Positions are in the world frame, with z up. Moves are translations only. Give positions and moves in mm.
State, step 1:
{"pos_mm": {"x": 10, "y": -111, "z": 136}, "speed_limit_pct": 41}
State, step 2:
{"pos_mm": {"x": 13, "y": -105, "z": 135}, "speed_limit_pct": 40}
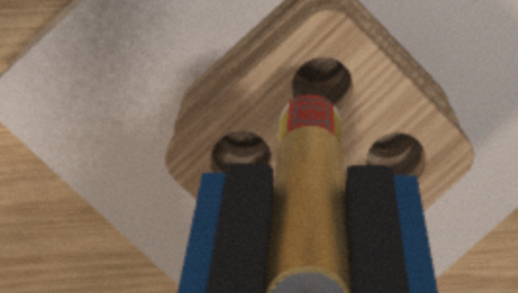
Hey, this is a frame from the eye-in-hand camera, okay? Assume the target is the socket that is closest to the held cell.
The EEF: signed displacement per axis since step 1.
{"x": 3, "y": 6, "z": -1}
